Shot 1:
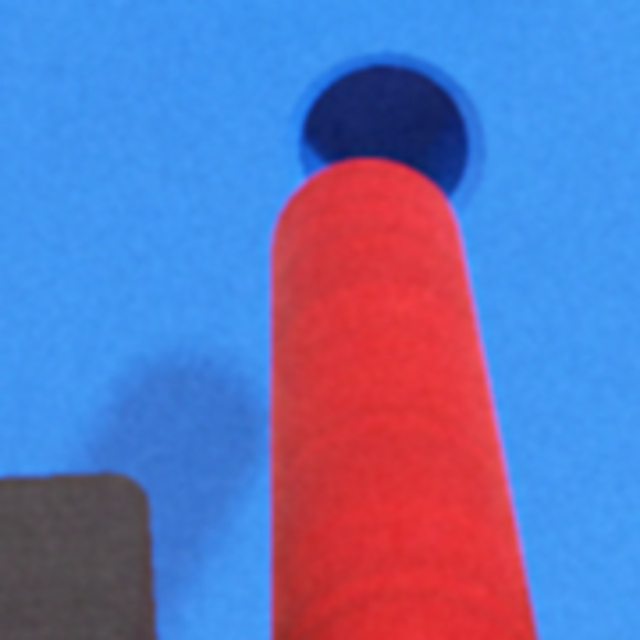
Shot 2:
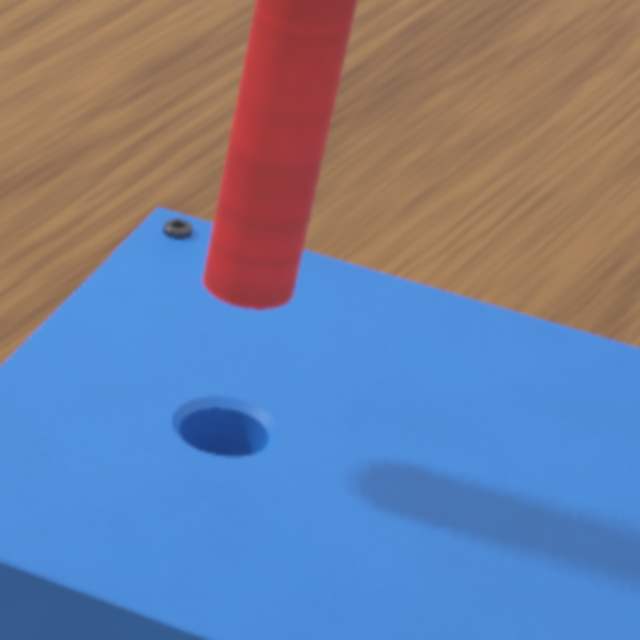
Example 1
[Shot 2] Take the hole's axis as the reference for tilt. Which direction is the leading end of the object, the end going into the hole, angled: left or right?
left
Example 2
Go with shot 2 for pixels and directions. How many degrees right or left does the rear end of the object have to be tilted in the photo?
3° left.
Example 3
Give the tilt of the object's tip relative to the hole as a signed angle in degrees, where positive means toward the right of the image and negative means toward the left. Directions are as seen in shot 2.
-3°
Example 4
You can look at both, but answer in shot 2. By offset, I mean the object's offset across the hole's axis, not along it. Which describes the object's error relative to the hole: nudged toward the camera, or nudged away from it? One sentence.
It's nudged toward the camera.
